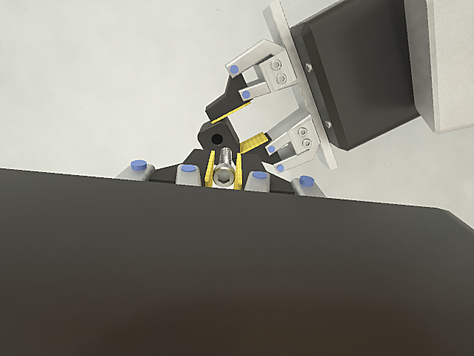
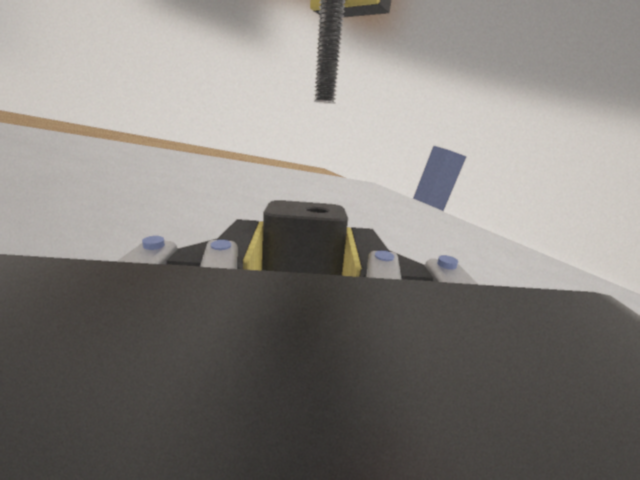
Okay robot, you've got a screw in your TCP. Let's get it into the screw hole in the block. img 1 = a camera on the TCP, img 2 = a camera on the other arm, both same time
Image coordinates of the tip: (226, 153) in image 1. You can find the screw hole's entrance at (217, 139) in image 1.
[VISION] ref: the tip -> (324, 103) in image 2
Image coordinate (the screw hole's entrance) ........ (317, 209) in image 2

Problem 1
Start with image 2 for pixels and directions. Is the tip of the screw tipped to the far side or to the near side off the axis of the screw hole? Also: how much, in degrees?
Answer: 0°
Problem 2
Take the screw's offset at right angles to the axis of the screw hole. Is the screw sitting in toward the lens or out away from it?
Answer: in
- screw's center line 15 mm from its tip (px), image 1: (224, 165)
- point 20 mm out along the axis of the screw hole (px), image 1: (214, 151)
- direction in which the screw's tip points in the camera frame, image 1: [-0.01, -0.45, 0.89]
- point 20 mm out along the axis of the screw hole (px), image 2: (322, 140)
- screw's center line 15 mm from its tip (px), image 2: (329, 36)
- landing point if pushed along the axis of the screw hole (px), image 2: (315, 215)
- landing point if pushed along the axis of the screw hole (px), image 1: (227, 135)
